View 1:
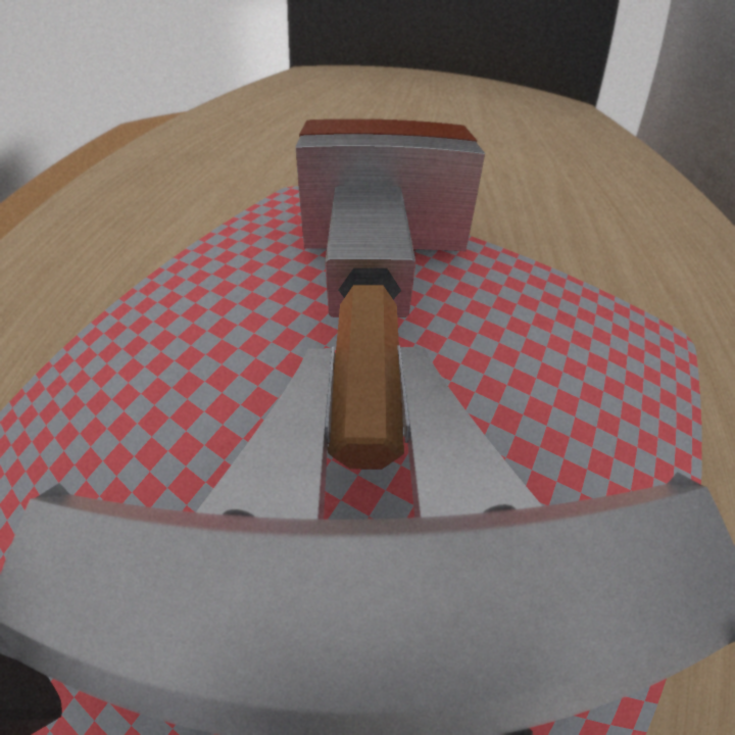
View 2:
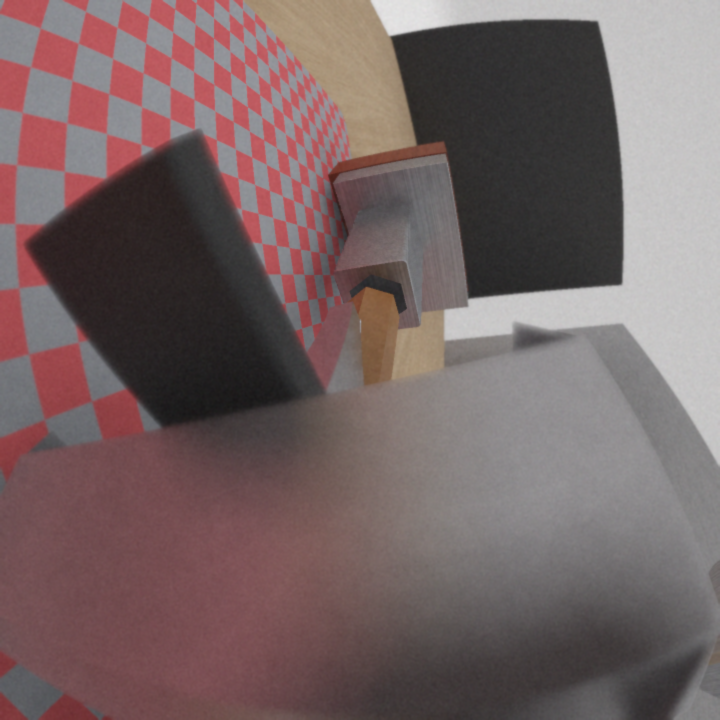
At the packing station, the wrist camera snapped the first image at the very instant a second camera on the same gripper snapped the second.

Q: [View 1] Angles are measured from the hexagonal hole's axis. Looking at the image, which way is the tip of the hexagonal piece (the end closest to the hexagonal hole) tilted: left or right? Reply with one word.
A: right
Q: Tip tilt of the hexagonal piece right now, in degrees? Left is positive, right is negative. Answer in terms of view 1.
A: -2°
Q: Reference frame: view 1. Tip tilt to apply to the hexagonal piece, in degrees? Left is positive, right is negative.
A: +2°
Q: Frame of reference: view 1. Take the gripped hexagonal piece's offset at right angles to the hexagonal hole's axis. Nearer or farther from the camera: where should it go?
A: nearer
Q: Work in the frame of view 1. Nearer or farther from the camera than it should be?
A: farther
